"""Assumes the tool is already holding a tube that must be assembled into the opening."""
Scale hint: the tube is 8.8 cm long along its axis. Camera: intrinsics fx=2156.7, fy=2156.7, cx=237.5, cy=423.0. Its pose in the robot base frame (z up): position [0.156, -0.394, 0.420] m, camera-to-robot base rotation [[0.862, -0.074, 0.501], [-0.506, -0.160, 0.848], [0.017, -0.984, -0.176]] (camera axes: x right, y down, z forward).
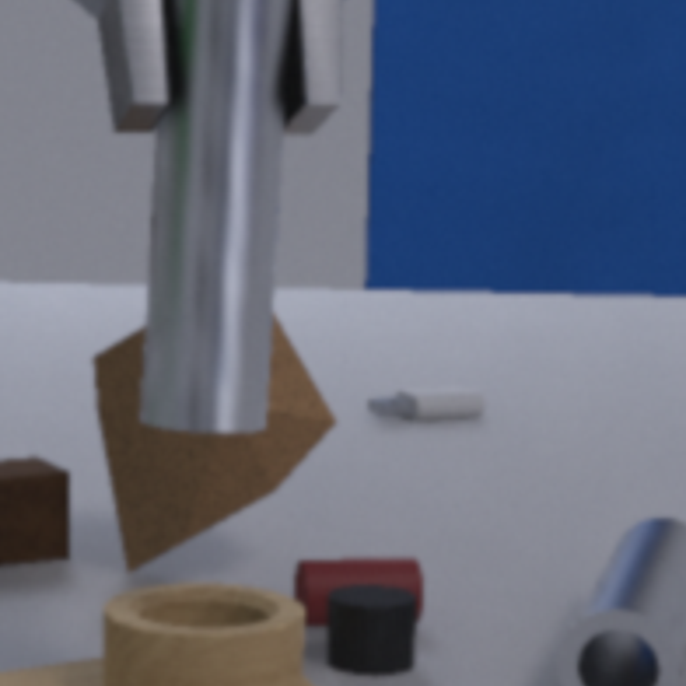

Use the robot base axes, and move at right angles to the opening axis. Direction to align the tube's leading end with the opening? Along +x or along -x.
+x

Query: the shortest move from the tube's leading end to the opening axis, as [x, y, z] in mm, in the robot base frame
[3.2, 4.4, 0.0]

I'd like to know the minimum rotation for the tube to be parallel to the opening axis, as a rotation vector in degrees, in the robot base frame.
[1, -3, 0]

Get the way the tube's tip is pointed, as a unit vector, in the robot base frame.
[-0.06, -0.01, -1.00]

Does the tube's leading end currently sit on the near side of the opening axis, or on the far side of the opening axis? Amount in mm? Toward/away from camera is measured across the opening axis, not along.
Unclear from this view: somewhere between 14.0 mm to the near side and 2.0 mm to the near side. A closer look or another angle would help.

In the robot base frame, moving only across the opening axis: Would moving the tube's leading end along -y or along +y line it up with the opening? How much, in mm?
4.4 mm +y

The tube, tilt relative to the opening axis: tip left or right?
Left

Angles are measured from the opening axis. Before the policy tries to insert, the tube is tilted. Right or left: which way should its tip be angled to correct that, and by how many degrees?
Right, 2 degrees
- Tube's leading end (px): (203, 423)
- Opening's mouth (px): (203, 607)
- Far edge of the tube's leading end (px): (203, 414)
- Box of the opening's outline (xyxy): [138, 590, 269, 625]
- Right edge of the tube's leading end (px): (265, 426)
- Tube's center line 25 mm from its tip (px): (210, 290)
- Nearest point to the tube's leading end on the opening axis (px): (206, 418)
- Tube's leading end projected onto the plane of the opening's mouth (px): (200, 614)
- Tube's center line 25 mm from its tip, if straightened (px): (205, 290)
